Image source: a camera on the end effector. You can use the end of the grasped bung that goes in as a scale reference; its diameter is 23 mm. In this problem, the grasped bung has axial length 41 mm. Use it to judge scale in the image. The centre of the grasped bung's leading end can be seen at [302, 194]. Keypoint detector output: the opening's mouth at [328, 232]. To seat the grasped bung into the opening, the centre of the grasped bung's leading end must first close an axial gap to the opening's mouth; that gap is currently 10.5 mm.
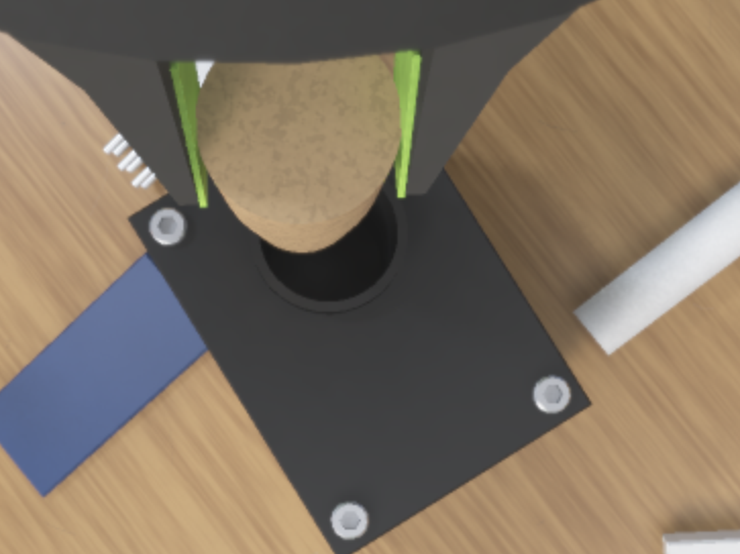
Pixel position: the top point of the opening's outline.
[328, 164]
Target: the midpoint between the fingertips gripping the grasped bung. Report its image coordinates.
[300, 160]
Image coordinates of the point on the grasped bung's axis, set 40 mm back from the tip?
[298, 124]
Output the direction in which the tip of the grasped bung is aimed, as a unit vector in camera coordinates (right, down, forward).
[0.00, 0.03, 1.00]
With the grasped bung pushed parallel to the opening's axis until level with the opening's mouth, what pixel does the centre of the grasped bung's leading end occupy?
[302, 207]
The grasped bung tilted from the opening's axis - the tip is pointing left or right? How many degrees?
0.0°
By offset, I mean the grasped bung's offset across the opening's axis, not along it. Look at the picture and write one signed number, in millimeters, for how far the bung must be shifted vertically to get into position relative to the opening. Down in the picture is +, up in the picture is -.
+4.3 mm
